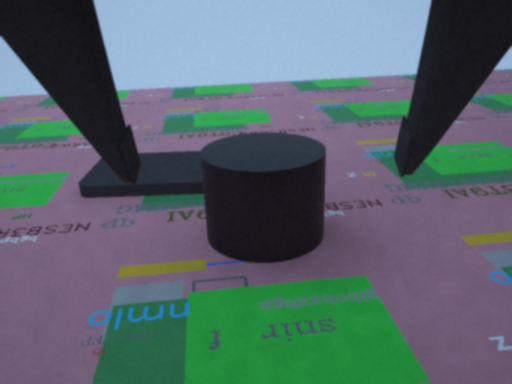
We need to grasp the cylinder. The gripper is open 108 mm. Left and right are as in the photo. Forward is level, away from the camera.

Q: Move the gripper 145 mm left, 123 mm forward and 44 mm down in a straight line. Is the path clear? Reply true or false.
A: false
